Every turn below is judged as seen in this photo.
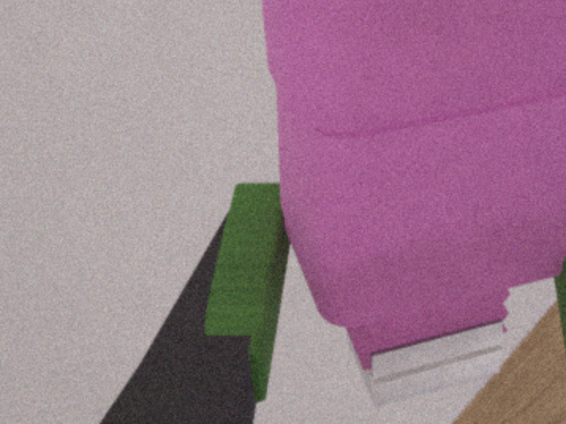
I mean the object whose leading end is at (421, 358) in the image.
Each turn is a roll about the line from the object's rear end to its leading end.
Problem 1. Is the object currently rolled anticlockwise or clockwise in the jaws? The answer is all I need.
anticlockwise

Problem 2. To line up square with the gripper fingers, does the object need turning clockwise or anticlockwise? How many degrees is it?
clockwise, 20.0°
